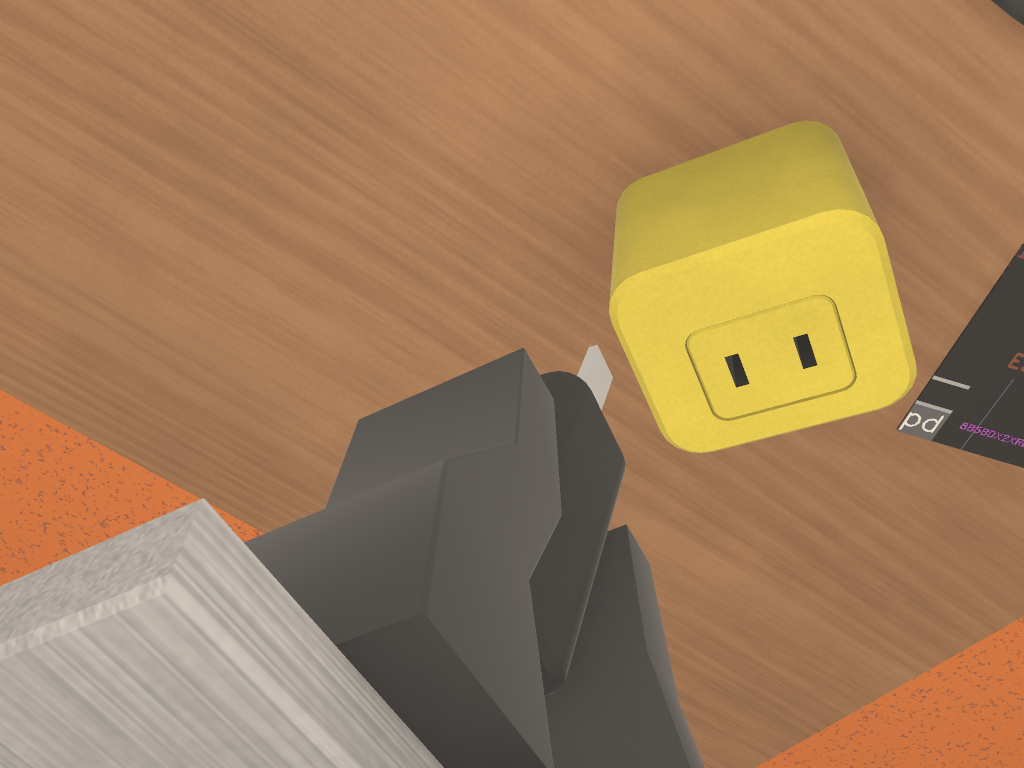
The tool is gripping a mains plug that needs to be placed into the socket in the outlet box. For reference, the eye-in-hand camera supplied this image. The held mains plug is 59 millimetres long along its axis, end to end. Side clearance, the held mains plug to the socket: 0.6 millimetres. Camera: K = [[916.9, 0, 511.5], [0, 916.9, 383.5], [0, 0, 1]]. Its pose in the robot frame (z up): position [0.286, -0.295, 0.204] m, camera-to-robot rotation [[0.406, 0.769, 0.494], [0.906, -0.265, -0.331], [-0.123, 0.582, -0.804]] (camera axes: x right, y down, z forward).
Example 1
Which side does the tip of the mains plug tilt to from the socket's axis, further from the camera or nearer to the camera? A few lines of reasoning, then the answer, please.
Tip at (566, 371)
10 mm back along its center line: (551, 404)
If it were straight, that would be at (561, 408)
The difference has a component of 3.4 px nearer to the camera
At about 5.25 px/mm, that's 3.4 / 5.25 = 0.6 mm
Its rear end leans asin(0.6 / 10) = 3° that way, so its tip points further from the camera
=> Further
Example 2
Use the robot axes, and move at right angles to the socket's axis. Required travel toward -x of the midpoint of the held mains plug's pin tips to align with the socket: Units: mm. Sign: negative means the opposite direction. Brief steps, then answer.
Move to the right ≈ 34.9 mm, along [0.29, 0.96, 0.00]
Move further from the camera ≈ 15.6 mm, along [0.96, -0.29, 0.00]
x: 34.9 × 0.29 + 15.6 × 0.96 = 25.1 mm
=> -25.1
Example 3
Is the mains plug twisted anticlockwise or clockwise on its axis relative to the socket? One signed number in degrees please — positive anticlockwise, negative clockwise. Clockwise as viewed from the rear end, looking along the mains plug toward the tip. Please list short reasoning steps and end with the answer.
Across its tip, its midline runs from (527, 381) to (605, 360)
Matched to the socket, that would run from (527, 380) to (606, 361)
So it's rolled about 2° anticlockwise
=> 2
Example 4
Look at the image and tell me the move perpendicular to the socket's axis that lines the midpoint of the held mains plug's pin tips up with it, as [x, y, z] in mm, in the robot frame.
[25.0, 29.0, 0.0]
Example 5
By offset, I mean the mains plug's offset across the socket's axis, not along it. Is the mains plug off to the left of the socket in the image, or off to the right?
It's off to the left.
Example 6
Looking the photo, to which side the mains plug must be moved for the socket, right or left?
Right
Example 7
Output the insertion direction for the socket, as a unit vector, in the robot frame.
[0.00, 0.00, -1.00]
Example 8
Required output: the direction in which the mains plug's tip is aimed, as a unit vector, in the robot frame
[0.10, 0.12, -0.99]
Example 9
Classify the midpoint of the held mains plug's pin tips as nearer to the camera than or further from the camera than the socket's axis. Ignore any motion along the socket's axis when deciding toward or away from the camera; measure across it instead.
Nearer
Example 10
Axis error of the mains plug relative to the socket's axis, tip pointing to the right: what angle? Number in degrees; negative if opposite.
8
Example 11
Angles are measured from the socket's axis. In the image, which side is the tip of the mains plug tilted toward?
Right
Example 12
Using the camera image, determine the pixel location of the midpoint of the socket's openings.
(770, 361)
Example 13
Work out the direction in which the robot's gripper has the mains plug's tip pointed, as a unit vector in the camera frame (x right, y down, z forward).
[0.27, -0.53, 0.81]
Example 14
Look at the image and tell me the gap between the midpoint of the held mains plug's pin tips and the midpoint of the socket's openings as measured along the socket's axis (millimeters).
23.5
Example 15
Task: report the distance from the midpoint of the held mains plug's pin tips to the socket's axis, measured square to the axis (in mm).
38.3
